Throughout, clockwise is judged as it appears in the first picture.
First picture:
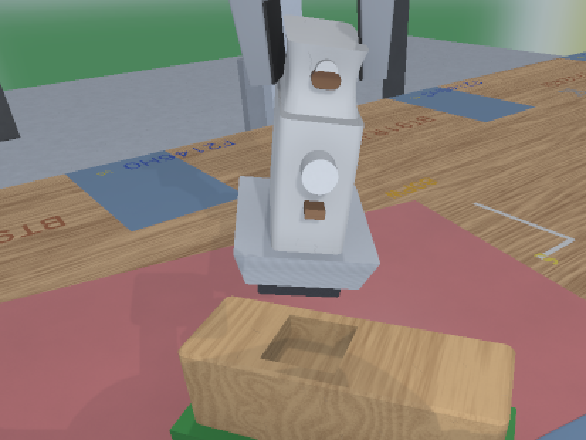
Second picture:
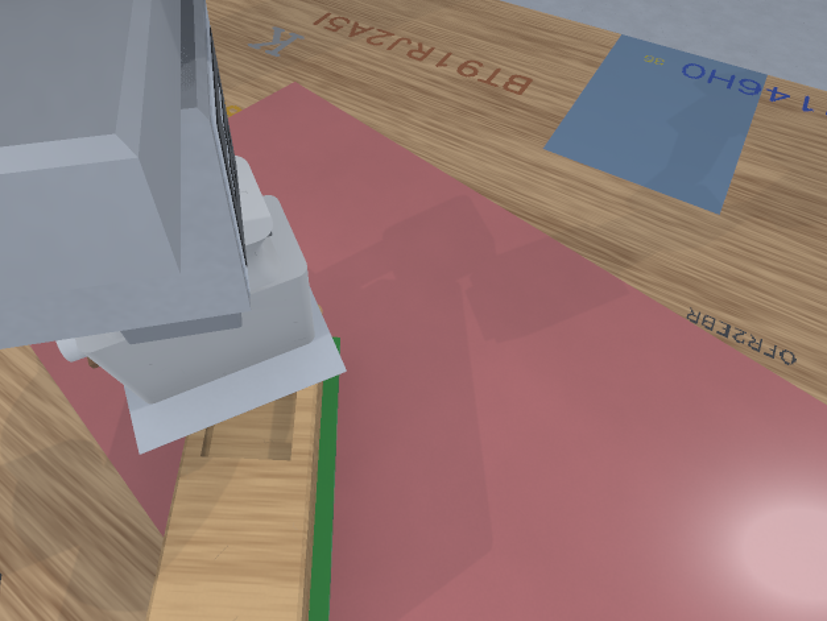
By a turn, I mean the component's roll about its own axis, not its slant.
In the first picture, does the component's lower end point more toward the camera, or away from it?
Away
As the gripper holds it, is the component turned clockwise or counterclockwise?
Counterclockwise
